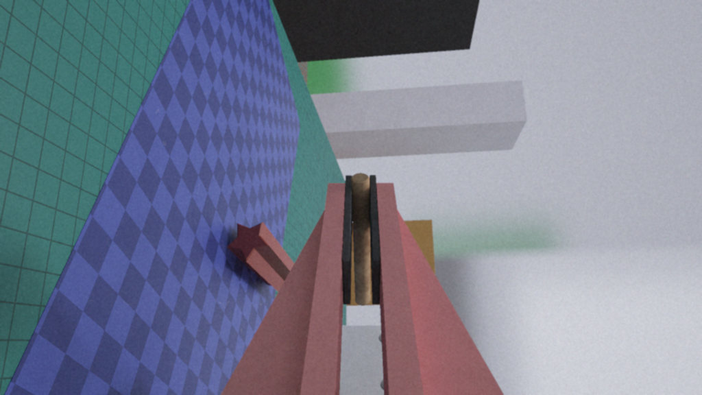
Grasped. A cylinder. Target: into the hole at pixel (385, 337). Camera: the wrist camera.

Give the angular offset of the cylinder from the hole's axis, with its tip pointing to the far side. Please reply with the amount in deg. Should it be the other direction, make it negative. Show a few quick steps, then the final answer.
If it were straight, the cylinder would be seen about 41° from end-on
It's seen about 43° from end-on
Its back end leans 43 - 41 = 2° to the far side, so its tip points to the near side
Final answer: -2
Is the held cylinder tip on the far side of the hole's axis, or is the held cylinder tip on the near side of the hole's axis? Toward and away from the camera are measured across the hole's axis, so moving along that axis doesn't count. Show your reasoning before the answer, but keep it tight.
Tip at (362, 300), hole at (385, 337)
Gap along the axis ≈ 24.2 mm
Pushed straight in, it lands at (363, 348)
Its miss has a component of 11.6 px to the near side
Scale that way ≈ 2.5 px/mm
Offset = 11.6 / 2.5 = 4.6 mm
Final answer: near side
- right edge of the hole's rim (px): (392, 337)
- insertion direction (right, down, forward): [0.02, 0.79, 0.62]
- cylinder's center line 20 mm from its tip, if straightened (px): (362, 253)
